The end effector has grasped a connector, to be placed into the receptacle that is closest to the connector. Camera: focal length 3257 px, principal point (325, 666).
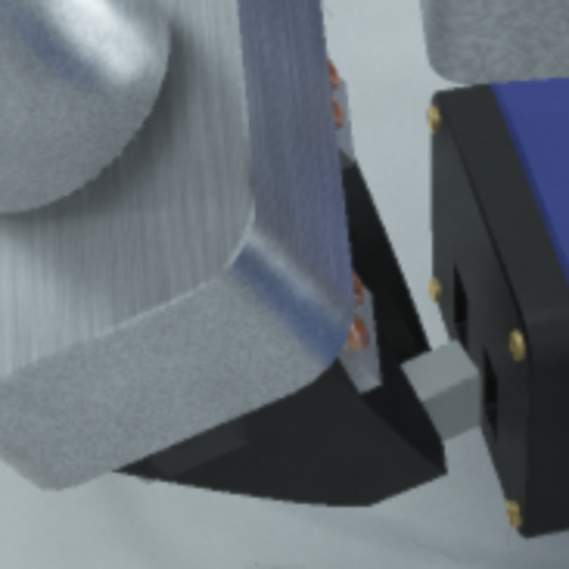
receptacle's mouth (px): (490, 393)
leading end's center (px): (469, 382)
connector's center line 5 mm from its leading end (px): (442, 394)
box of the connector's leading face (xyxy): [456, 337, 481, 426]
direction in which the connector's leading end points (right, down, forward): [0.88, -0.42, 0.21]
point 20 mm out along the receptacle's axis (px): (373, 416)
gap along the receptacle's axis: 2.7 mm
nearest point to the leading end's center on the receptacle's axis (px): (474, 397)
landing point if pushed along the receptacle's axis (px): (484, 379)

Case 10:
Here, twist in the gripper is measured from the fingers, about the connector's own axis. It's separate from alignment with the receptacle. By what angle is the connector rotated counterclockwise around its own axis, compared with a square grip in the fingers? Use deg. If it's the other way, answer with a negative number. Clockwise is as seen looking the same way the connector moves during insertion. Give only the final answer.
-0.6

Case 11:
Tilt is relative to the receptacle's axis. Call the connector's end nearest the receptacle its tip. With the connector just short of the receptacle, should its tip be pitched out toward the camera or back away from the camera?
Out toward the camera

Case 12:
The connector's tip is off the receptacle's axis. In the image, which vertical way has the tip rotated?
Up

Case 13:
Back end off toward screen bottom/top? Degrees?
Toward screen bottom, 12.9°

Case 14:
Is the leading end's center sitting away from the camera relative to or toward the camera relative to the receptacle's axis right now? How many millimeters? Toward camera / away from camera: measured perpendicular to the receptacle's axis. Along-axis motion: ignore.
Can't tell exactly from this view: somewhere between 1.0 mm away and 14.0 mm away. A closer look or another angle would help.
